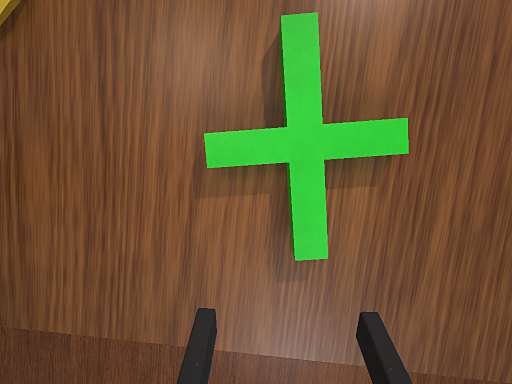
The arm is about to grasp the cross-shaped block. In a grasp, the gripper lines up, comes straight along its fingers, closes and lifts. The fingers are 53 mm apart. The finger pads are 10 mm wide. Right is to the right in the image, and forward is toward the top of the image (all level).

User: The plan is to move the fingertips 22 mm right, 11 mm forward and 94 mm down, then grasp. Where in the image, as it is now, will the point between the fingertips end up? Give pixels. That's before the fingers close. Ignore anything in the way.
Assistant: (307, 229)

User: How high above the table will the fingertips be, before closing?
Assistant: 7 mm

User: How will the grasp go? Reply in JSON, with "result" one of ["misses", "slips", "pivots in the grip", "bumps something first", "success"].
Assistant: {"result": "success"}

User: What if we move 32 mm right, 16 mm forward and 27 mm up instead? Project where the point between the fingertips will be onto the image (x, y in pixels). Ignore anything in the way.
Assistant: (415, 328)

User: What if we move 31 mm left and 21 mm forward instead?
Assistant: (204, 267)

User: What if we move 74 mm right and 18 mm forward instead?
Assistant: (491, 278)
